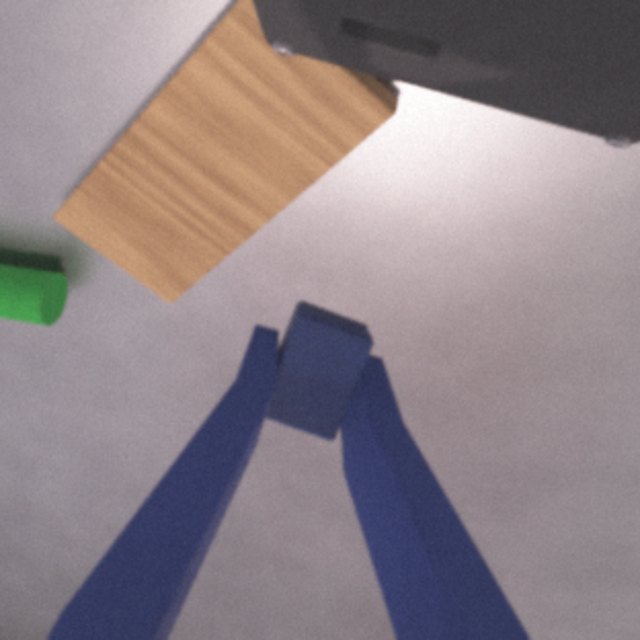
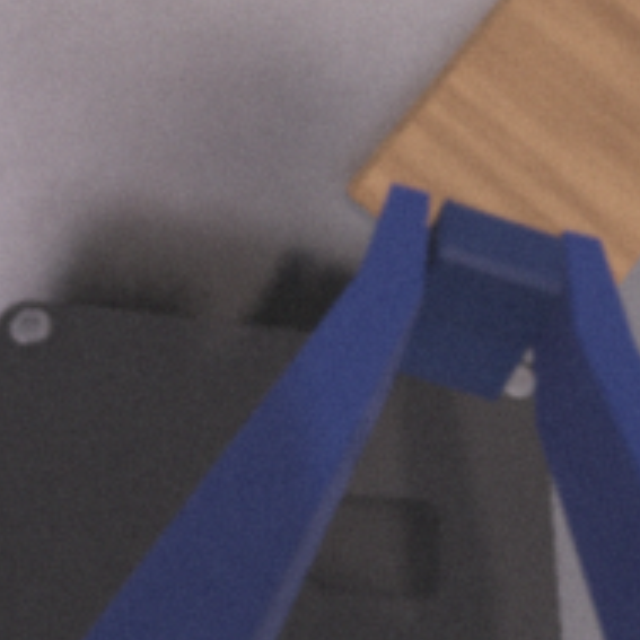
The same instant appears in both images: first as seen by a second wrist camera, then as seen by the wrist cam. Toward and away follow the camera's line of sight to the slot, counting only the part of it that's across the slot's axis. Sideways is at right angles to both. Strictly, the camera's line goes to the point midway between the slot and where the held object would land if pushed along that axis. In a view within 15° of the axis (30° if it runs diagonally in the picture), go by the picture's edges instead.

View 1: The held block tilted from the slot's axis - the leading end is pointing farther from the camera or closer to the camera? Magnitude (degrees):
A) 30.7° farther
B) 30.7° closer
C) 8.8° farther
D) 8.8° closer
D
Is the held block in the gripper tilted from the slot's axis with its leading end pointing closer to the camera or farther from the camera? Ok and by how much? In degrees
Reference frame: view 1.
closer, 8.8°
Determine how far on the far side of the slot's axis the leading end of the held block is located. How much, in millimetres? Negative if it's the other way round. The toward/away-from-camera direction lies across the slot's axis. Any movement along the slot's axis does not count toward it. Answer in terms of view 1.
0.6
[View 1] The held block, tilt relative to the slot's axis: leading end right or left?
right
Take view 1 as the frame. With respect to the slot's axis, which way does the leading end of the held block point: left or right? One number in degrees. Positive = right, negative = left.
6.2
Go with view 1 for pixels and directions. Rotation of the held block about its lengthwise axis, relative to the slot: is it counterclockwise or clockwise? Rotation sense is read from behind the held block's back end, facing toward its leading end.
clockwise
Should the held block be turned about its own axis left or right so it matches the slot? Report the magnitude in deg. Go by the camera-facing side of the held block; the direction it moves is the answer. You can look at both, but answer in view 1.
left, 8.5°
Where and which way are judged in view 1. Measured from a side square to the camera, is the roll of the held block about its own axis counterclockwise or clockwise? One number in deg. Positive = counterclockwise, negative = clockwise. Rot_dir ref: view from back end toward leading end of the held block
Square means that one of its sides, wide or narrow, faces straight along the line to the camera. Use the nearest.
-11.6
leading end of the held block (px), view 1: (336, 317)
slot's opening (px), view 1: (388, 41)
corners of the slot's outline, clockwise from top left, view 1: (339, 17), (443, 44), (432, 63), (338, 37)
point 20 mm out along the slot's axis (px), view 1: (359, 141)
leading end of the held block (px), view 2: (438, 357)
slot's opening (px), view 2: (377, 541)
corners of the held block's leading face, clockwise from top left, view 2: (389, 315), (493, 348), (490, 401), (380, 367)
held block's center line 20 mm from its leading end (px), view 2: (504, 244)
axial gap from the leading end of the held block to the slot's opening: 52.2 mm
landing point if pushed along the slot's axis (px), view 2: (345, 534)
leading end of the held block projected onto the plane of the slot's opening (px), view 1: (411, 48)
